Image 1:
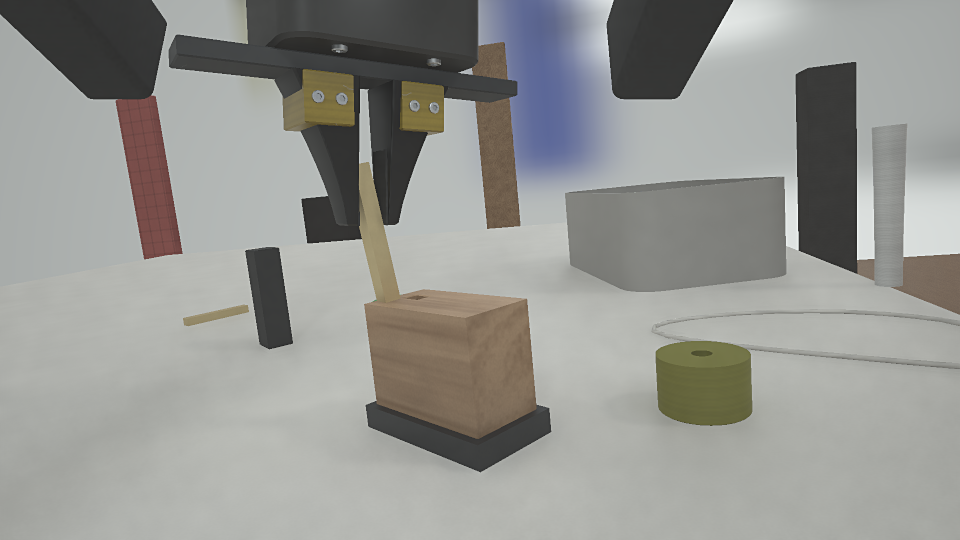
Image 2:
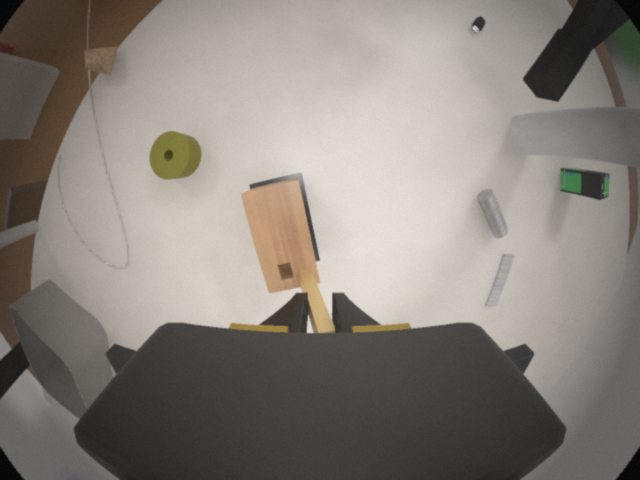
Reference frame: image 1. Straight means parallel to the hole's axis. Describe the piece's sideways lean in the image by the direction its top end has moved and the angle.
Left, 6°

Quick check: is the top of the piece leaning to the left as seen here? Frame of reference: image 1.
Yes.

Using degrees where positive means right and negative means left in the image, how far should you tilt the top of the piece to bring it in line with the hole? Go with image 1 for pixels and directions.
6°

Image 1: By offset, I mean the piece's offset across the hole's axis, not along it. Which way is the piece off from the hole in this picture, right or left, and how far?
Left, 10.9 mm

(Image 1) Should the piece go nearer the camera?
No
